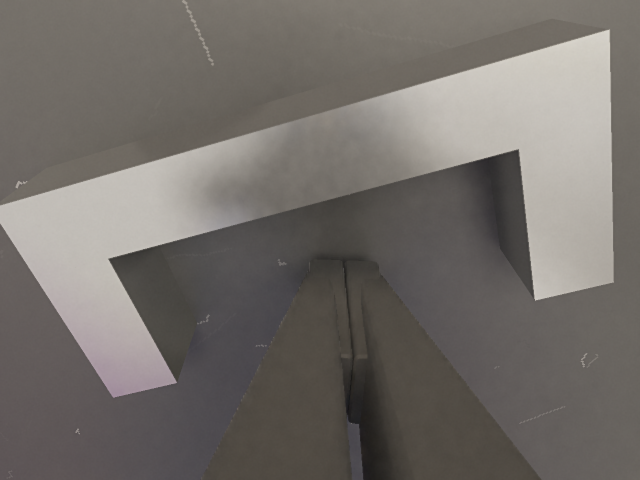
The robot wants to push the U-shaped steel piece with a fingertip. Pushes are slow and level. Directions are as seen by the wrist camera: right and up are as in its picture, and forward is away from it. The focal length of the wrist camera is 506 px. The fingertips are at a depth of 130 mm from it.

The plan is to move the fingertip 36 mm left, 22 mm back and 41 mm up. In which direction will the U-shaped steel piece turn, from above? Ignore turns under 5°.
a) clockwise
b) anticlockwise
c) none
a
